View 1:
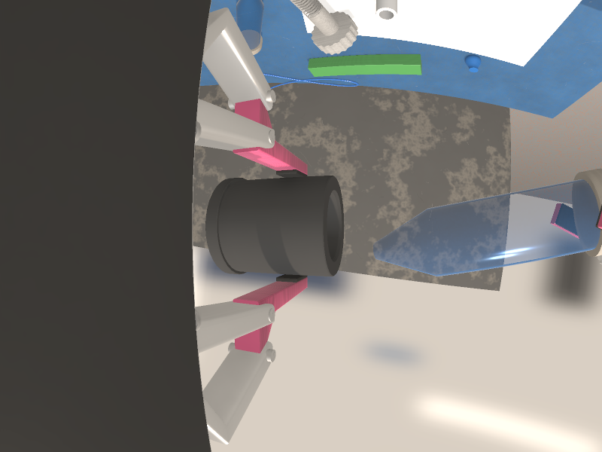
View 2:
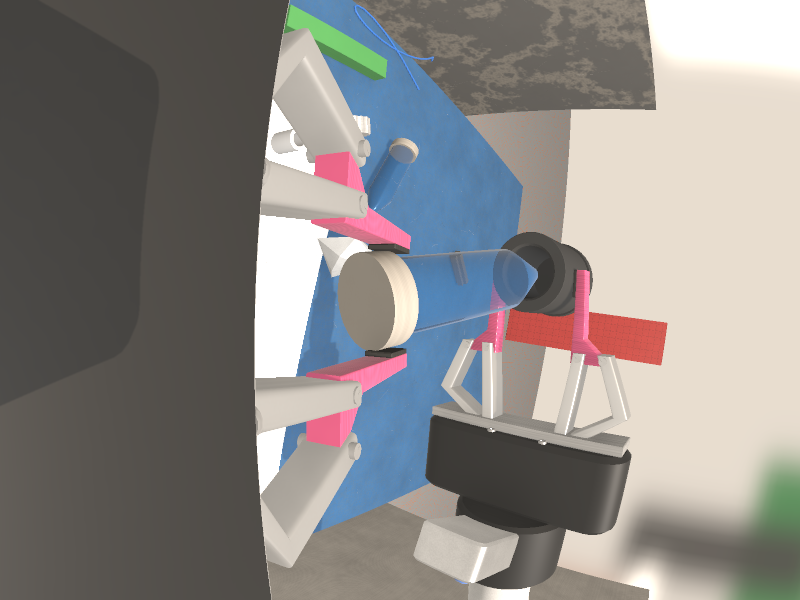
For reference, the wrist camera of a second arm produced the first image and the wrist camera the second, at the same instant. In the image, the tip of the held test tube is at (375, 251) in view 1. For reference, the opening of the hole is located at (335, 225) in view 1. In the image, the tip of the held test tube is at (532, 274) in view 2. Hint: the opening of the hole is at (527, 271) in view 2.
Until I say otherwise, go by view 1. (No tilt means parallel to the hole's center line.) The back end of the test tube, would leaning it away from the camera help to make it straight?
Yes
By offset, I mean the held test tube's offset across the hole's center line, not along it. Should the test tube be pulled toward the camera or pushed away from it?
pushed
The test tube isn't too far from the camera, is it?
No, it isn't.
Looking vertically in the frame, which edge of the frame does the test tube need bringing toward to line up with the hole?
The top edge
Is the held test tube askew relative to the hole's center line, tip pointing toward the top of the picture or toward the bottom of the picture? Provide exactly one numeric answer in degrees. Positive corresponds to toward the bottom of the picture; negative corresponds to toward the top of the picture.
9
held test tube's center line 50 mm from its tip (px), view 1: (490, 232)
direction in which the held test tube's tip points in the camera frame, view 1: [-0.86, 0.16, 0.48]
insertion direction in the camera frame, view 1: [-0.95, 0.00, 0.31]
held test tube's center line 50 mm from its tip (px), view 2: (468, 284)
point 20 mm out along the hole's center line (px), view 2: (512, 267)
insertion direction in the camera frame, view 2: [0.65, 0.05, 0.75]
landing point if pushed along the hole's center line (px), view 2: (545, 277)
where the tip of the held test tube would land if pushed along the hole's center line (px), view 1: (333, 250)
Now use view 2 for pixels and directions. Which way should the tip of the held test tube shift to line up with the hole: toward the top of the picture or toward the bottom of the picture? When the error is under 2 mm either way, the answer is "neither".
neither
